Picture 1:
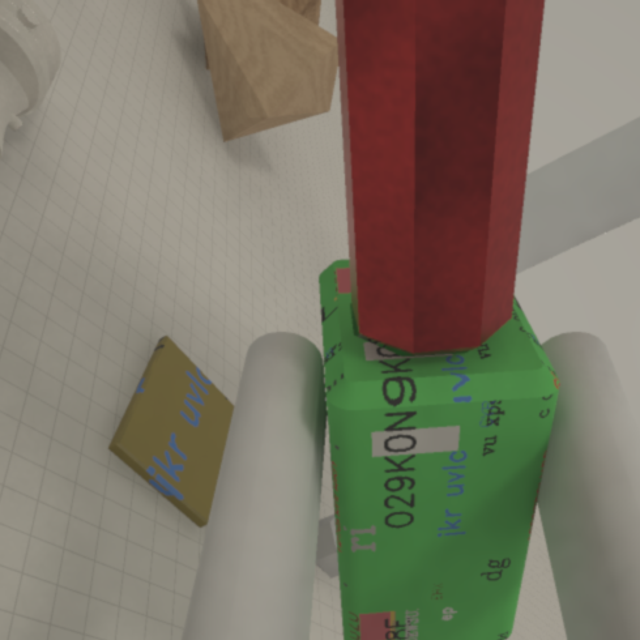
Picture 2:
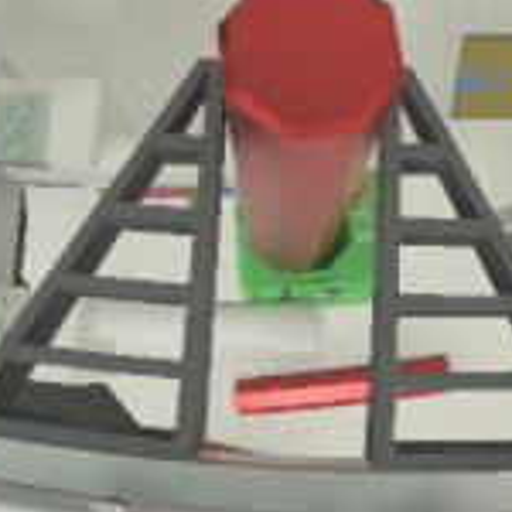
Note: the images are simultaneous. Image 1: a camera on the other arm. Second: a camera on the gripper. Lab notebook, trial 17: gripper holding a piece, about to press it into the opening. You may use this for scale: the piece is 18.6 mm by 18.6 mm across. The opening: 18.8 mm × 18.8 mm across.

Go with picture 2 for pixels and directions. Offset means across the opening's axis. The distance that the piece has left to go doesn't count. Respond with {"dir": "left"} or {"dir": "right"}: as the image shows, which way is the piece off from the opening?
{"dir": "left"}
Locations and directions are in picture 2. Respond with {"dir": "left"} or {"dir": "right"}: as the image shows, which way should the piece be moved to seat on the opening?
{"dir": "right"}
